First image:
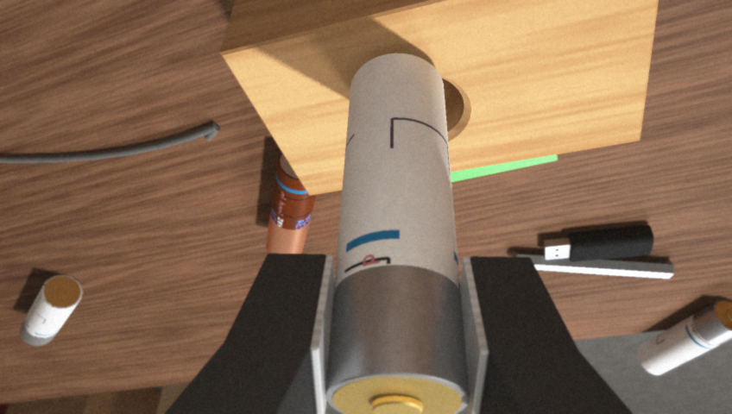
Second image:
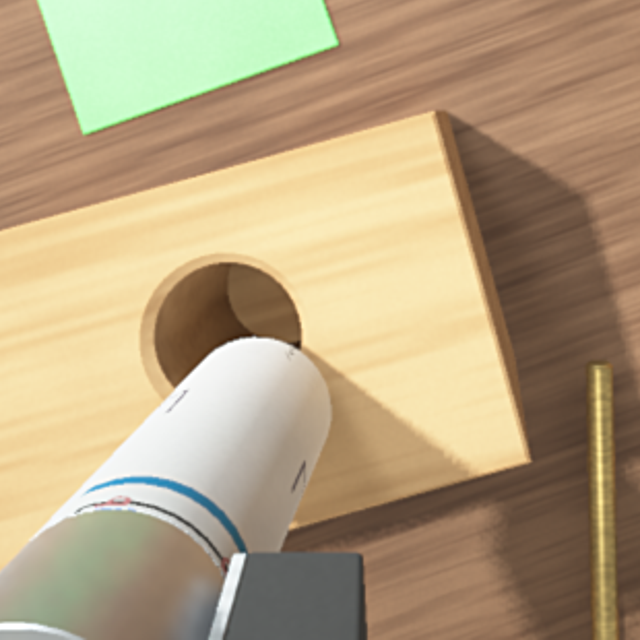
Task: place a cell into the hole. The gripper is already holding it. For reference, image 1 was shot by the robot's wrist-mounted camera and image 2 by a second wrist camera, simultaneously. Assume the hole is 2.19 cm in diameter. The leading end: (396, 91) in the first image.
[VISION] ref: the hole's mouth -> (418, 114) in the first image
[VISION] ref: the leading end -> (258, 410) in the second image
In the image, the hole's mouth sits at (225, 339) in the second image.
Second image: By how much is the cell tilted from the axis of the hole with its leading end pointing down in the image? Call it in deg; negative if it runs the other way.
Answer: -2
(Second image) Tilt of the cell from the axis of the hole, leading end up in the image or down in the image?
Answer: Up
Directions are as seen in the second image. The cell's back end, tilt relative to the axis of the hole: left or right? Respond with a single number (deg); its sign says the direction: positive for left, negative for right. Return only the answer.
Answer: 0
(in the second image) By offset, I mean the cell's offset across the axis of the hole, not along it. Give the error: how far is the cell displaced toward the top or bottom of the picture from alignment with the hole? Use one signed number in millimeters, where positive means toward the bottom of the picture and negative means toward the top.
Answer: +9.5 mm
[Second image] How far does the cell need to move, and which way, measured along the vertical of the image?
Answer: 9.5 mm toward the top
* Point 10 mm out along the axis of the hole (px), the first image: (419, 144)
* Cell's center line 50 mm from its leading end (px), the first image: (396, 284)
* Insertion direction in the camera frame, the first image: [0.03, -0.80, 0.60]
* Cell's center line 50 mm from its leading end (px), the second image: (125, 612)
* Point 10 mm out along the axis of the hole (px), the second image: (204, 357)
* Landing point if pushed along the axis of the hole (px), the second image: (262, 405)
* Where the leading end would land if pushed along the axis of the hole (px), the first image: (396, 83)
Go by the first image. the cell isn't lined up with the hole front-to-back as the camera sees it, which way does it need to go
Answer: back, away from the camera
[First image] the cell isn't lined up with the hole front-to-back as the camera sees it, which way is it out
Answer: forward, toward the camera
